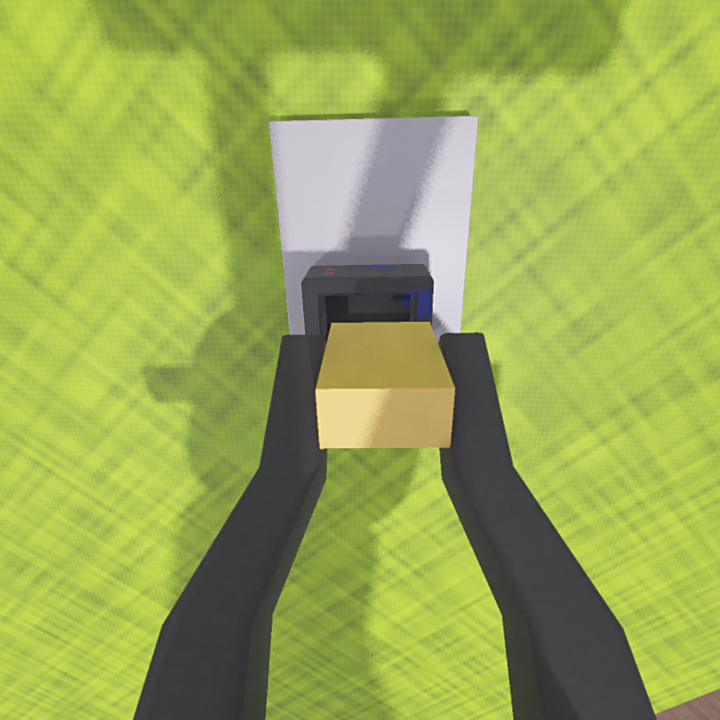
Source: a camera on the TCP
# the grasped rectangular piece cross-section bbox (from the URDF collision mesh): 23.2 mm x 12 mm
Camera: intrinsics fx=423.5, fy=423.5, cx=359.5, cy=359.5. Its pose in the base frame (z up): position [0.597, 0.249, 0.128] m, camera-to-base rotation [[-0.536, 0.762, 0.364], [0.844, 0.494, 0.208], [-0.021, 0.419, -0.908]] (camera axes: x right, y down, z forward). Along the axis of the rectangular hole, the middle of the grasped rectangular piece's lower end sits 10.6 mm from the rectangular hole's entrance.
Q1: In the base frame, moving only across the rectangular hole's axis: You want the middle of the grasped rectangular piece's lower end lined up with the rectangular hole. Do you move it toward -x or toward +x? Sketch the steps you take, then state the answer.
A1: Move to the right ≈ -3.0 mm, along [-0.57, 0.82, 0.00]
Move away from the viewer ≈ -3.0 mm, along [0.82, 0.57, 0.00]
x: -3.0 × -0.57 + -3.0 × 0.82 = -0.8 mm
=> -x
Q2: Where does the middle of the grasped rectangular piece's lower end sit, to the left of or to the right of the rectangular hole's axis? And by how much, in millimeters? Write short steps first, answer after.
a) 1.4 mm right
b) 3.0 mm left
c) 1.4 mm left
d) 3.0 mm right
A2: Leading end at [380, 345], rectangular hole at [367, 319]
Gap along the axis ≈ 10.6 mm
Pushed straight in, it lands at [379, 330]
Its miss has a component of 11.5 px to the right
Scale that way ≈ 3.79 px/mm
Offset = 11.5 / 3.79 = 3.0 mm
=> d
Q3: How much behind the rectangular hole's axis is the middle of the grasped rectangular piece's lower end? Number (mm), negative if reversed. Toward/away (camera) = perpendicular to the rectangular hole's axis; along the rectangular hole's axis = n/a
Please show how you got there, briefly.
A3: Leading end at [380, 345], rectangular hole at [367, 319]
Gap along the axis ≈ 10.6 mm
Pushed straight in, it lands at [379, 330]
Its miss has a component of 10.8 px away from the viewer
Scale that way ≈ 3.57 px/mm
Offset = 10.8 / 3.57 = 3.0 mm
=> +3.0
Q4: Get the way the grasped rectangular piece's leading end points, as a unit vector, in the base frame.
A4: [0.00, 0.00, -1.00]
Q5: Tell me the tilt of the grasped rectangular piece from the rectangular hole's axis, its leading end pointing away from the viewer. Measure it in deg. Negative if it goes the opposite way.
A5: 0
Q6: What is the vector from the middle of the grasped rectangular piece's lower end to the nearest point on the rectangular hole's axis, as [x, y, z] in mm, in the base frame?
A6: [-0.8, -4.2, 0.0]
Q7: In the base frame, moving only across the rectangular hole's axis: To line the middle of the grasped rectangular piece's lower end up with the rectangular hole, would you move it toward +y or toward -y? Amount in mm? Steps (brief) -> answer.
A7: Move to the right ≈ -3.0 mm, along [-0.57, 0.82, 0.00]
Move away from the viewer ≈ -3.0 mm, along [0.82, 0.57, 0.00]
y: -3.0 × 0.82 + -3.0 × 0.57 = -4.2 mm
=> 4.2 mm -y
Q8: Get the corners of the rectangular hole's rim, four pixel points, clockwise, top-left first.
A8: [320, 296], [414, 295], [413, 342], [323, 343]
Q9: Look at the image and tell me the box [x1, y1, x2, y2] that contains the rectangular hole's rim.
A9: [320, 295, 414, 343]
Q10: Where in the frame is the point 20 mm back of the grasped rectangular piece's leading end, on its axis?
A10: [382, 384]
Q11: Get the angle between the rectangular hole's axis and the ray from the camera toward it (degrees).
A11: 19
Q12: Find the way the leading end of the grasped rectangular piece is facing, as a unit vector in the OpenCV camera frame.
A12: [0.02, -0.42, 0.91]
